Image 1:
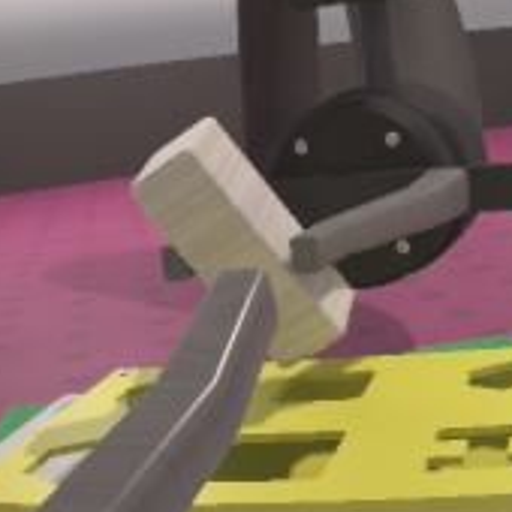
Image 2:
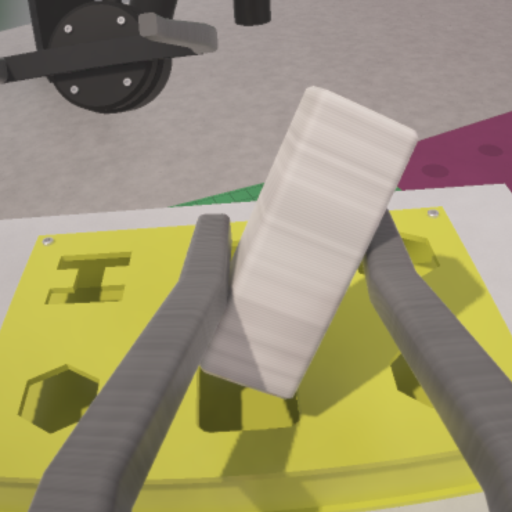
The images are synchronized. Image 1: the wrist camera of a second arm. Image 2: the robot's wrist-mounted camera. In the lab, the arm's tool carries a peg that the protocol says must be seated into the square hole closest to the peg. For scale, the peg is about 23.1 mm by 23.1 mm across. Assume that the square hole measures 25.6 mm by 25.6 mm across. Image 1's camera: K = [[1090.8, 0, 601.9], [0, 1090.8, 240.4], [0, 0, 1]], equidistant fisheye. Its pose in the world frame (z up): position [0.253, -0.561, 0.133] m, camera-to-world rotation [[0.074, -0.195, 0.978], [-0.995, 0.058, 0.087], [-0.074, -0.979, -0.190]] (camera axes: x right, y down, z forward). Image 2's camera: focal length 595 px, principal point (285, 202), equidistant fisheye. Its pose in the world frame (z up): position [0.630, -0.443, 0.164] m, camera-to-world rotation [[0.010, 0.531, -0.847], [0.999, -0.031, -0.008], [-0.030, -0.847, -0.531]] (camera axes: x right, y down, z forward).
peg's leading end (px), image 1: (320, 332)
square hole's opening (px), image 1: (324, 385)
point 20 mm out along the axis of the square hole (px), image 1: (314, 316)
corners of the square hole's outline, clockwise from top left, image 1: (293, 374), (377, 369), (358, 398), (268, 402)
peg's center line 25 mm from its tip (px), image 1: (264, 267)
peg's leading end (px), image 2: (243, 364)
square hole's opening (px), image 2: (247, 389)
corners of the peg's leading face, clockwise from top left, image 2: (205, 331), (280, 358), (287, 400), (201, 371)
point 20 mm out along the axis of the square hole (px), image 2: (240, 336)
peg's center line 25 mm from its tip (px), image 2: (285, 274)
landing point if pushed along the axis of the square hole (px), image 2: (248, 401)
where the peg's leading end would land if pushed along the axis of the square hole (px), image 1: (327, 381)
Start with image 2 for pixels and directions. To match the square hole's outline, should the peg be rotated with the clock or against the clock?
against
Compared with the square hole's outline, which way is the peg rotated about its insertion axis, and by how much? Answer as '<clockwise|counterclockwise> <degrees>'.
clockwise 4
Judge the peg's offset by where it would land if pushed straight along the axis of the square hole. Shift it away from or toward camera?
Away
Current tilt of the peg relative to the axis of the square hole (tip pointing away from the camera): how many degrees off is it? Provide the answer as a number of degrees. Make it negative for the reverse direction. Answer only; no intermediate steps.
-18
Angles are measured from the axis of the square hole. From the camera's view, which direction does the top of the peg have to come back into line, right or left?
Left
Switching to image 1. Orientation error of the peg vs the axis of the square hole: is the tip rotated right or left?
right
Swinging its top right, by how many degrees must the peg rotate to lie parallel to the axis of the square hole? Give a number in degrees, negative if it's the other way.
31
